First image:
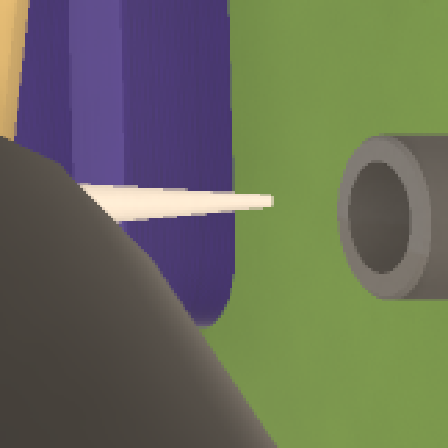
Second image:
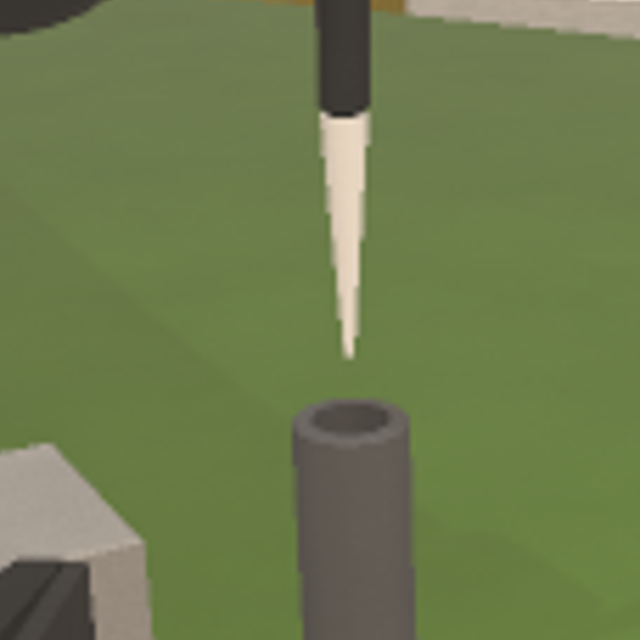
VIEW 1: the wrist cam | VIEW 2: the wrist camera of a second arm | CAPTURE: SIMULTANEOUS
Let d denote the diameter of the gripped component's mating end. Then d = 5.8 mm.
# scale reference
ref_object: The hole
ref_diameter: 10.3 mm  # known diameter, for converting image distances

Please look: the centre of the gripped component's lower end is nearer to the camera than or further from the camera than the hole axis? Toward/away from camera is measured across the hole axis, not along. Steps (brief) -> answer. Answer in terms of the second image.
The second image: tip at (349, 354), hole at (350, 418)
The first image: tip at (269, 201), hole at (378, 217)
Let g be the gap along the axis, d the offset away from the second image's camera, and s the offset to the right in the second image
s ≈ 0.1 mm
In the second image it looks 8.0 mm out along the axis: 0.92 g + 0.38 d = 8.0
In the first image it looks -1.7 mm across the axis (down is positive): 0.83 d + 0.56 s = -1.7
Solving: g = 9.6 mm, d = -2.1 mm
=> Nearer
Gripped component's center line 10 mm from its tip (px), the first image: (163, 203)
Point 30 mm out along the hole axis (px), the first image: (54, 222)
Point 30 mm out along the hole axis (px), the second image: (343, 191)
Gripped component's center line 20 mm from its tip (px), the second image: (345, 199)
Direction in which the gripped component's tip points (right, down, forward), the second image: [-0.02, 0.94, 0.33]
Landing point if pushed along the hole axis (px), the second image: (351, 425)
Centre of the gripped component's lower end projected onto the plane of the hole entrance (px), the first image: (370, 199)
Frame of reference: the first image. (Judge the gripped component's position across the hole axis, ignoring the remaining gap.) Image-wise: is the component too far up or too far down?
Too far up
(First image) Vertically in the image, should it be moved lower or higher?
Lower
